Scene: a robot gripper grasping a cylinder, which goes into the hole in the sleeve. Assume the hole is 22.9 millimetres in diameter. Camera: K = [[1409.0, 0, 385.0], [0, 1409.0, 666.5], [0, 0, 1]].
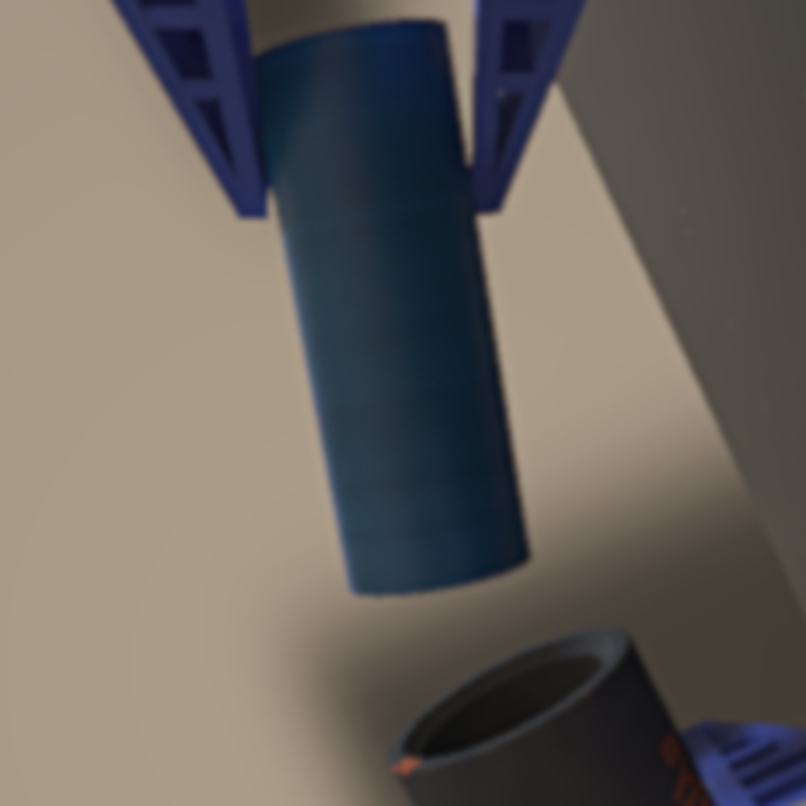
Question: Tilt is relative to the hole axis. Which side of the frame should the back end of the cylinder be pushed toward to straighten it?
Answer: Left
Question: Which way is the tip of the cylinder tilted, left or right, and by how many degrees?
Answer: Left, 18.1 degrees
